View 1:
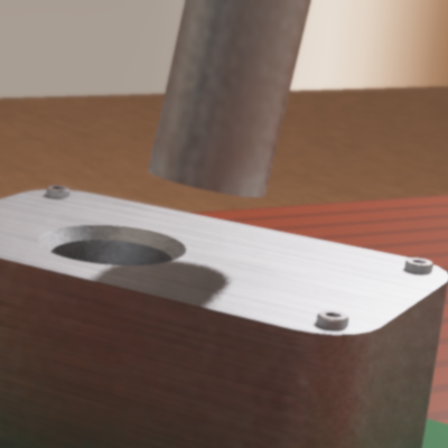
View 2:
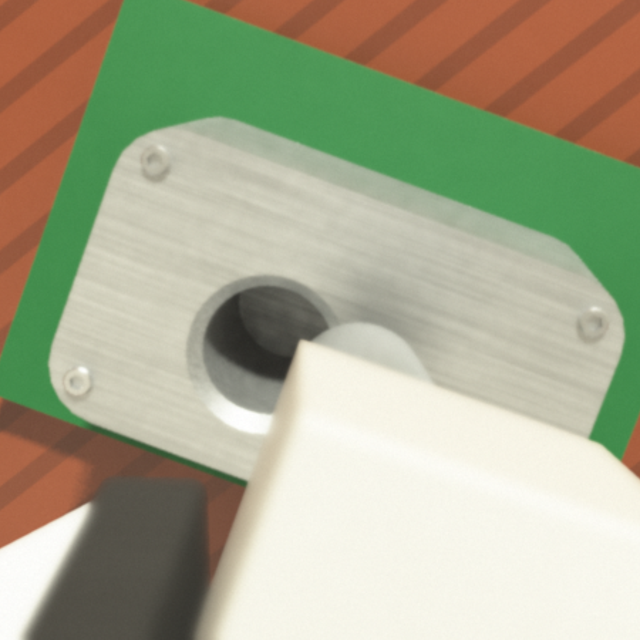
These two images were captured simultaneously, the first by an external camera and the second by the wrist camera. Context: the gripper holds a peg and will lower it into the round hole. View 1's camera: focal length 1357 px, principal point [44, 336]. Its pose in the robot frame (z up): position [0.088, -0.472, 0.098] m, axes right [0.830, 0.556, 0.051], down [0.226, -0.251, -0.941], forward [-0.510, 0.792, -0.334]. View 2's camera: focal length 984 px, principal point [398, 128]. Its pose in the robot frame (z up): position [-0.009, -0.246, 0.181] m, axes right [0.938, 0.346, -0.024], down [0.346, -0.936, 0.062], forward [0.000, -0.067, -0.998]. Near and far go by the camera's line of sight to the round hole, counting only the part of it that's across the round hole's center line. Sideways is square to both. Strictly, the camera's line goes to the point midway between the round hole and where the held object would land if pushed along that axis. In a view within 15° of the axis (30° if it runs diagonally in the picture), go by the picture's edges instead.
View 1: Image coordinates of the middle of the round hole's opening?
[112, 244]
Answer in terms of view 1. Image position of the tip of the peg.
[206, 182]
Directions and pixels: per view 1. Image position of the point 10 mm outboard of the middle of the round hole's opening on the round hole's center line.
[116, 182]
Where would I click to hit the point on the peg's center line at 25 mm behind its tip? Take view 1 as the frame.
[244, 16]
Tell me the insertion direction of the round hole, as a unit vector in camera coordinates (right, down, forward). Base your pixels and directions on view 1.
[-0.05, 0.94, 0.33]
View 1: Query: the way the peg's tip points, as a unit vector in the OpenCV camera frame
[-0.19, 0.95, 0.25]
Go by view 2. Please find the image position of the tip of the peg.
[357, 391]
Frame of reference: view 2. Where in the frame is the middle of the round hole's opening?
[265, 354]
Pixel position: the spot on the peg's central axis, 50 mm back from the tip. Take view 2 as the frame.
[391, 523]
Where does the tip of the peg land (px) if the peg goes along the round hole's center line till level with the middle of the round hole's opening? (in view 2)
[362, 364]
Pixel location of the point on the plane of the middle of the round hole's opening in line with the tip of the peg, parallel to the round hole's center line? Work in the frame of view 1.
[199, 256]
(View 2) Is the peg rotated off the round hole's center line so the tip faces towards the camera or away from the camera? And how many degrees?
away, 8°
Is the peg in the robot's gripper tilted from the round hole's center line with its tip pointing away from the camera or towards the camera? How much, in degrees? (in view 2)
away, 8°
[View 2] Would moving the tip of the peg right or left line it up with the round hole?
left
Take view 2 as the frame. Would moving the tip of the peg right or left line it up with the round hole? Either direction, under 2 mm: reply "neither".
left
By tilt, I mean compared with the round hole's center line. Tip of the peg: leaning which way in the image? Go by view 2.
Left
